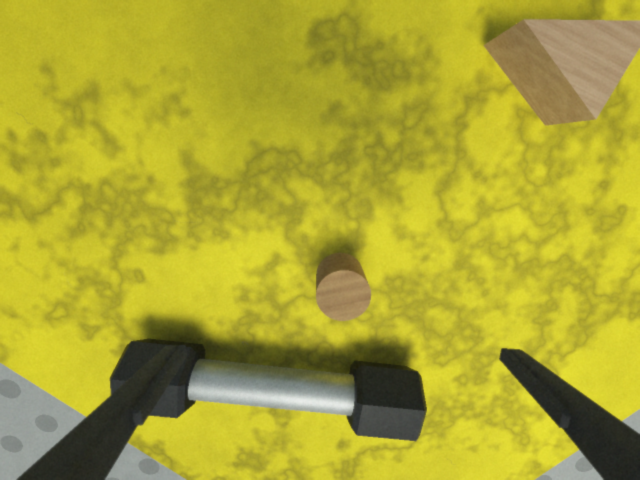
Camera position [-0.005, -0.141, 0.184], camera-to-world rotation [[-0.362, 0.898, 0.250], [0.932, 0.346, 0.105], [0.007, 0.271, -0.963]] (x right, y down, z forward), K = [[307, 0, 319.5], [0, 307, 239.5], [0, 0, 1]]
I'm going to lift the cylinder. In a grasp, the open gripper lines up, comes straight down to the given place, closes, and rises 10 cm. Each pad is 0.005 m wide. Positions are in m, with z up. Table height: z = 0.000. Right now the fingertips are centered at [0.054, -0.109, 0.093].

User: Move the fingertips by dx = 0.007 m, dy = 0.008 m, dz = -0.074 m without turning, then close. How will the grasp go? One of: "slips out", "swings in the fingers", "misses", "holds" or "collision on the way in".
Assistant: holds

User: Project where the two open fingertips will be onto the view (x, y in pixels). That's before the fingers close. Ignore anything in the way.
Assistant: [249, 286] and [434, 288]

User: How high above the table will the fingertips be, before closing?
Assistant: 0.019 m

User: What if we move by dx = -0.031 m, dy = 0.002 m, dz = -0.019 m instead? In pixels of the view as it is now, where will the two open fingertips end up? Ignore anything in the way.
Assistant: [231, 254] and [515, 258]

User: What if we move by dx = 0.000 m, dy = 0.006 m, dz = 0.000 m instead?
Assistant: [203, 355] and [514, 358]

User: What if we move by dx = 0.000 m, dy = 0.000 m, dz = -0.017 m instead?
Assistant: [204, 324] and [475, 326]

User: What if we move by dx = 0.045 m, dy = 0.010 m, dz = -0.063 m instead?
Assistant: [228, 351] and [413, 352]
